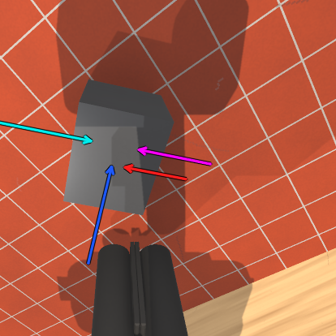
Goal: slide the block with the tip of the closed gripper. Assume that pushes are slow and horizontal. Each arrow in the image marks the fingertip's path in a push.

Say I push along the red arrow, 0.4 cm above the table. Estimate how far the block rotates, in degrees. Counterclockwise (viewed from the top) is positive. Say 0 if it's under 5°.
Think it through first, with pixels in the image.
The push goes from [185, 179] to [125, 167].
In the image, it goes mostly left.
The center of mass is at [114, 145]. Projected to the push's height, it's at [115, 134].
The push's line passes below the center of mass.
Pushing left, below the center of mass, turns it clockwise.
Answer: -46
